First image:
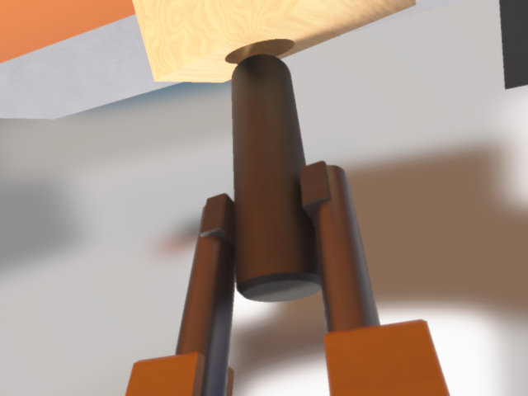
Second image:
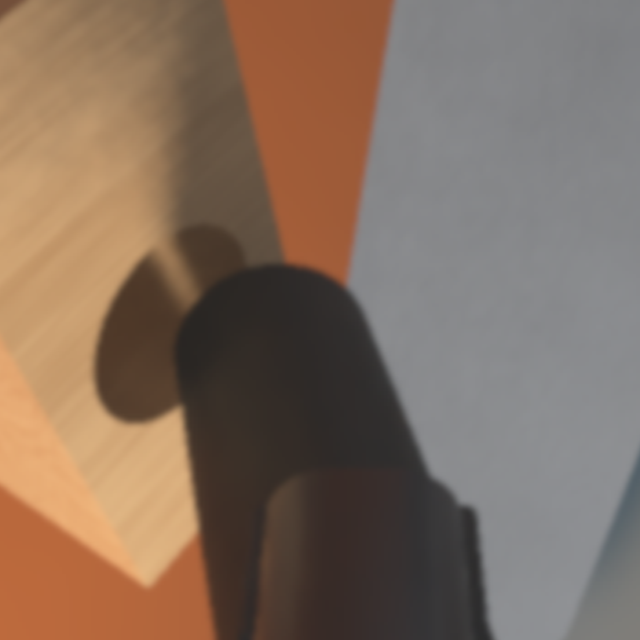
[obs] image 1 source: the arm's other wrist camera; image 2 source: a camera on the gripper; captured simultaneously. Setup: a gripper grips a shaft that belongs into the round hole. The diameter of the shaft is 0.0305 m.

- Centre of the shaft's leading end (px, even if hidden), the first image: (261, 79)
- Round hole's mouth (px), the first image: (259, 52)
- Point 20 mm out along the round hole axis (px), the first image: (269, 96)
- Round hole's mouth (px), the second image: (174, 326)
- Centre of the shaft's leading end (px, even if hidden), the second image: (270, 343)
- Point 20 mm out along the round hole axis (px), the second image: (275, 381)
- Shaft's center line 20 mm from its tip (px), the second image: (290, 414)
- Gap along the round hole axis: 9 mm
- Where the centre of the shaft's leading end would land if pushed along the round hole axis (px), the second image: (227, 320)
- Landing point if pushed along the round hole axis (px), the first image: (257, 60)
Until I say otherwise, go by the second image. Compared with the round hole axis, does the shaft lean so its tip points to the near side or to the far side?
Far side
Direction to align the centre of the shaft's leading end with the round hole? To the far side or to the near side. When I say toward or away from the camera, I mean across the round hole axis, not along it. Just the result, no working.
Near side
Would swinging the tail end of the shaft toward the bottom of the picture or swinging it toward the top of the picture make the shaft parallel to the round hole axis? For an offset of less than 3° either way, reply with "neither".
Up
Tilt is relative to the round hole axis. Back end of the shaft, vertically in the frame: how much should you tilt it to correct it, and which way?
23°, up
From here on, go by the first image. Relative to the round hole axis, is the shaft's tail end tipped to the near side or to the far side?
Near side
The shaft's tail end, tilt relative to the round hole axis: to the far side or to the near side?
Near side
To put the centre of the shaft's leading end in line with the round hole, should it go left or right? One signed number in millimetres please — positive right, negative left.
2
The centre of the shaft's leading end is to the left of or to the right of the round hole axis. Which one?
Left
